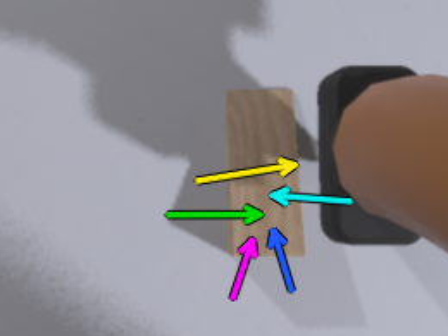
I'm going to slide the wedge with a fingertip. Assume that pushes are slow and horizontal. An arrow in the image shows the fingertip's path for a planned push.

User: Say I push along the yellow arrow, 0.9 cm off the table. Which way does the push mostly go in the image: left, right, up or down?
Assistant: right

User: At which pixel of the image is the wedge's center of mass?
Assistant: (263, 194)

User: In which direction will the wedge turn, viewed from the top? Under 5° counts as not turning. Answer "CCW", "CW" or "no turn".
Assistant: CW
